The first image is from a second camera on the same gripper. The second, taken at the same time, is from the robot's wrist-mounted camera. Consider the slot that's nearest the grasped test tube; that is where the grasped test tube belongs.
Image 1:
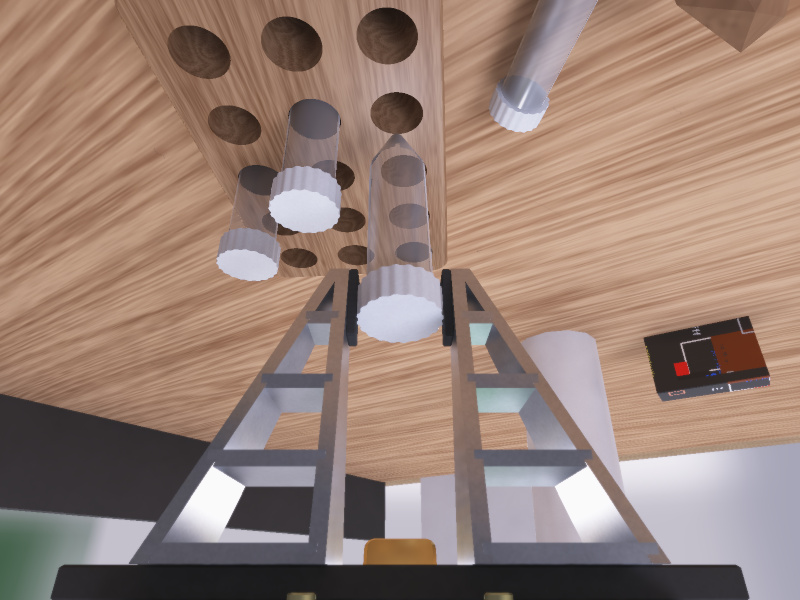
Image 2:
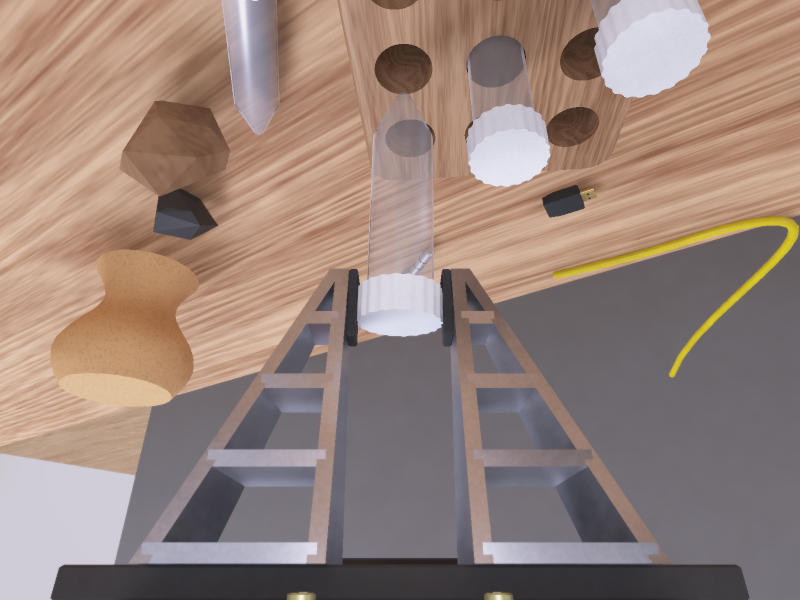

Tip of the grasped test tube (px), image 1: (396,139)
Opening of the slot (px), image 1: (396,114)
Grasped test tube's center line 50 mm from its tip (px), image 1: (398,250)
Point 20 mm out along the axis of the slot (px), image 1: (396,156)
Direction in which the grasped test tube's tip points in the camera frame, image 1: [-0.02, -0.81, 0.59]
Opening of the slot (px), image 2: (403,70)
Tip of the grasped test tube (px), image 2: (403,97)
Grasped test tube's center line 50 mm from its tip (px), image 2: (401,242)
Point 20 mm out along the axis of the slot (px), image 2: (403,114)
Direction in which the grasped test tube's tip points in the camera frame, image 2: [0.02, -0.93, 0.36]
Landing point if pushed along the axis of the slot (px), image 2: (403,71)
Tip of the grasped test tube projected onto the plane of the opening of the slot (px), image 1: (396,113)

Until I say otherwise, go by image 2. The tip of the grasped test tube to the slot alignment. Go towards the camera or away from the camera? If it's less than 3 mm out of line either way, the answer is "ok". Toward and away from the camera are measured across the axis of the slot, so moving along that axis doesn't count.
ok

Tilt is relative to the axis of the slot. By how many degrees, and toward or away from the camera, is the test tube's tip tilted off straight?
8 degrees, toward the camera.

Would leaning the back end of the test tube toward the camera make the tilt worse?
No

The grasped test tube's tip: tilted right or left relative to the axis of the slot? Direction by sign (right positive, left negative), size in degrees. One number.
1
